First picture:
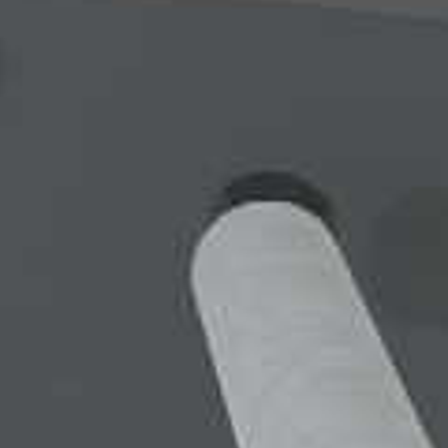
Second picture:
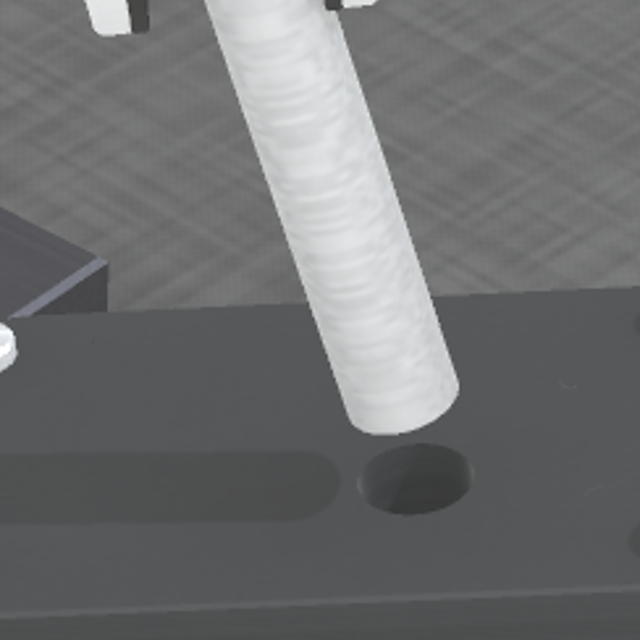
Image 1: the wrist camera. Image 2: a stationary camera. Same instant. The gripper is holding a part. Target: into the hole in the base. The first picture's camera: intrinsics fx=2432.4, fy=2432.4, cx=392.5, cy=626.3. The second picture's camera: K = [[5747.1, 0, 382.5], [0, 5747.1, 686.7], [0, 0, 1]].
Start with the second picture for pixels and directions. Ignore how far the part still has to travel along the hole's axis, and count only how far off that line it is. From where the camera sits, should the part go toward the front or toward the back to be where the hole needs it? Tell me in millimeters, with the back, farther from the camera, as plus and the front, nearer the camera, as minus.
+0.7 mm
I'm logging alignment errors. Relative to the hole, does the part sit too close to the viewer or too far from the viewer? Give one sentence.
It sits too close to the viewer.
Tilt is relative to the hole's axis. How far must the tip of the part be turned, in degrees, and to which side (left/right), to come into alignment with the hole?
10 degrees, left
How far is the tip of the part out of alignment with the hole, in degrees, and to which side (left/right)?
10 degrees, right
